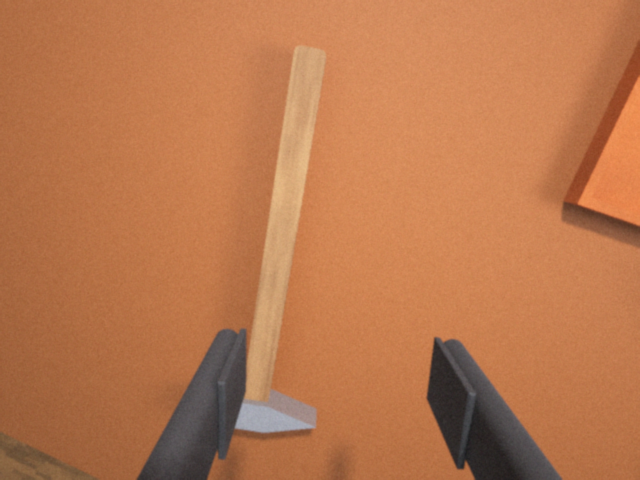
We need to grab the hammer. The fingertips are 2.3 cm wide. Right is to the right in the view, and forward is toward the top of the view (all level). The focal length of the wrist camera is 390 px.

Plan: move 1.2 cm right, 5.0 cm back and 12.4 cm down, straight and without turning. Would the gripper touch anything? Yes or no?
No
